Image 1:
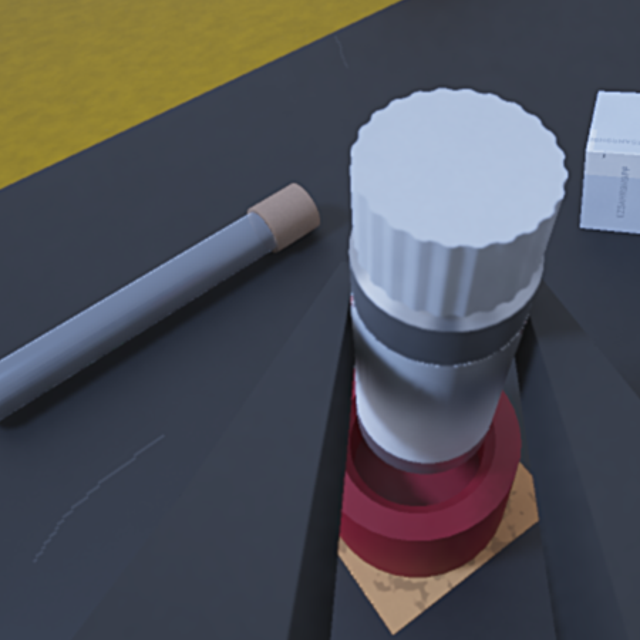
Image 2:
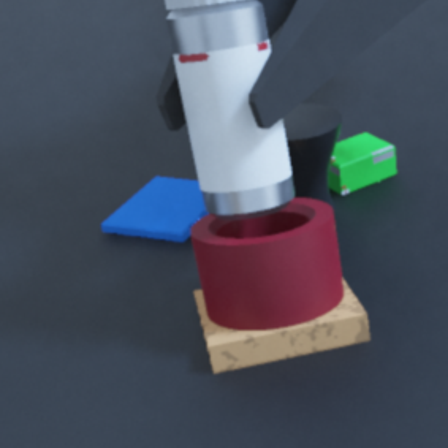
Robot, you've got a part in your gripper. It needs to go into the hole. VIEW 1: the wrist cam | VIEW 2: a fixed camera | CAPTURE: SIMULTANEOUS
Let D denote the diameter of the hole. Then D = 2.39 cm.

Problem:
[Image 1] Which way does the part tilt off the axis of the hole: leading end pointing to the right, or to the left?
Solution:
Left

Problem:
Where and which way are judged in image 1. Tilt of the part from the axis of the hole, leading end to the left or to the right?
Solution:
Left

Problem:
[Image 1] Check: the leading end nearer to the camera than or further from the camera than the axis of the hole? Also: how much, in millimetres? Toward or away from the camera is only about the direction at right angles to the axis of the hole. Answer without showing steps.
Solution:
2.4 mm further

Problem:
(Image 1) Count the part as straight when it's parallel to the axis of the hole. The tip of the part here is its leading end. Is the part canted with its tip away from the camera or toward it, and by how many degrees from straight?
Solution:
Tip away from the camera, 3°

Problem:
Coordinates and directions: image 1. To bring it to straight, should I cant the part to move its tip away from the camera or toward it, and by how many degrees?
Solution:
Tip toward the camera, 3°
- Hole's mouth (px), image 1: (417, 436)
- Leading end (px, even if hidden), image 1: (423, 414)
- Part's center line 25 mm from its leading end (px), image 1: (433, 343)
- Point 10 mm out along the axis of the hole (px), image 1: (417, 409)
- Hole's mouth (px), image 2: (261, 219)
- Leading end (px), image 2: (251, 209)
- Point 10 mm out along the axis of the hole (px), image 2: (255, 181)
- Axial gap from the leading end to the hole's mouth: 3.5 mm
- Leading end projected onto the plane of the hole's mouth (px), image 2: (253, 222)
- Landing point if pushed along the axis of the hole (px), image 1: (423, 423)
